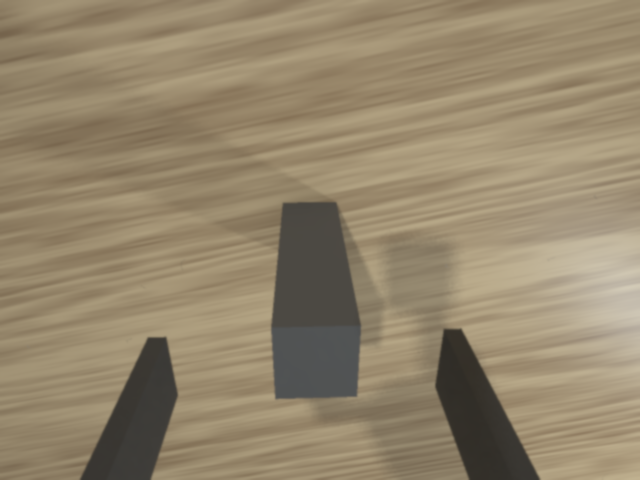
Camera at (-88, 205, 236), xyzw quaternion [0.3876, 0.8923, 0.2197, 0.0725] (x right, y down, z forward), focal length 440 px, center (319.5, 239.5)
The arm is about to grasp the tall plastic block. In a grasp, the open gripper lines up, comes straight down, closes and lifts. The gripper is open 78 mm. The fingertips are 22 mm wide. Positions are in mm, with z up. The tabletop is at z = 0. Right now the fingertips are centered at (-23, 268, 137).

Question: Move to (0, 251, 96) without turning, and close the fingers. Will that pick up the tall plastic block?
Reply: No

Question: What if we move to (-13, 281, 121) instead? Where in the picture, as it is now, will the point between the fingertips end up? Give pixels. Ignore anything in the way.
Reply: (315, 367)
